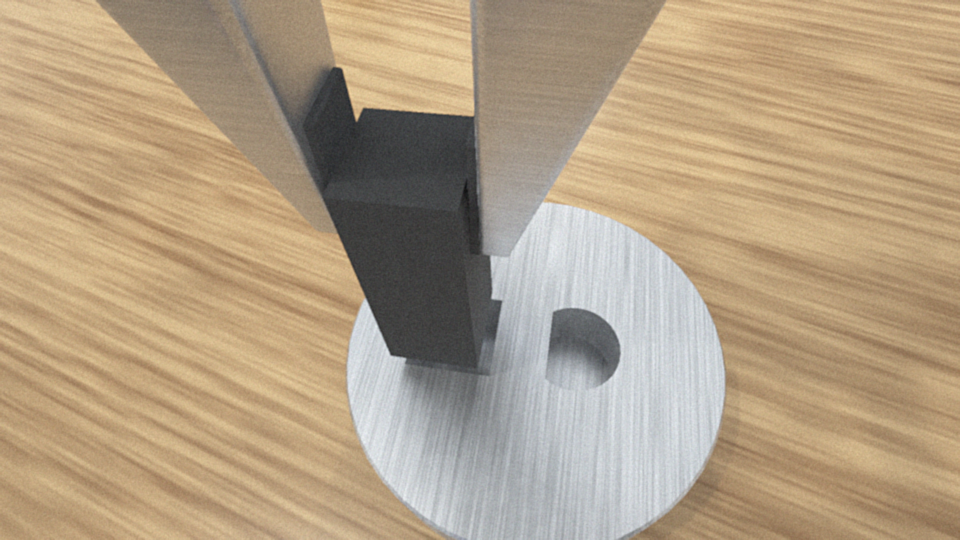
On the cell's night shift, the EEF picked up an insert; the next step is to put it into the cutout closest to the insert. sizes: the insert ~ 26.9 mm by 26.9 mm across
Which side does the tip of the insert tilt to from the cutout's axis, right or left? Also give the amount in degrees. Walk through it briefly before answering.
Tip at x=443, y=323
50 mm back along its center line: x=420, y=221
If it were straight, that would be at x=418, y=226
The difference has a component of 3.3 px right
At about 4.26 px/mm, that's 3.3 / 4.26 = 0.8 mm
Its top leans asin(0.8 / 50) = 1° that way, so its tip points left
Answer: left, 1°

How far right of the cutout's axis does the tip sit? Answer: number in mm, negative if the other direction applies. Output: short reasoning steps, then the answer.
Tip at x=443, y=323, cutout at x=455, y=331
Gap along the axis ≈ 7.9 mm
Pushed straight in, it lands at x=446, y=334
Its miss has a component of 9.4 px left
Scale that way ≈ 3.07 px/mm
Offset = 9.4 / 3.07 = 3.1 mm
Answer: -3.1

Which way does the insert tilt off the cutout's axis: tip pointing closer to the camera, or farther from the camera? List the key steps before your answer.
If it were straight, the insert would be seen about 28° from end-on
It's seen about 29° from end-on
Its top leans 29 - 28 = 1° farther from the camera, so its tip points closer to the camera
Answer: closer

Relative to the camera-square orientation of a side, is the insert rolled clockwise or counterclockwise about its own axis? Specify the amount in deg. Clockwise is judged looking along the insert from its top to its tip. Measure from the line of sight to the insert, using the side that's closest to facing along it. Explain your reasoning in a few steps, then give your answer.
Across its tip, its midline runs from x=401, y=317 to x=485, y=328
Square to the camera, that would run from x=401, y=332 to x=484, y=313
So it's rolled about 23° clockwise
Answer: clockwise, 23°
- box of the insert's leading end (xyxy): [390, 282, 492, 368]
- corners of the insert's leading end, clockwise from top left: x=412, y=282, x=492, y=292, x=477, y=368, x=390, y=355
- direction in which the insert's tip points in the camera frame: [0.05, 0.56, 0.82]
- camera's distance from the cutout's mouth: 17.6 cm
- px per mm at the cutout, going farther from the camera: 2.7
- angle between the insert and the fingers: 3°
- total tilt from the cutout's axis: 2°
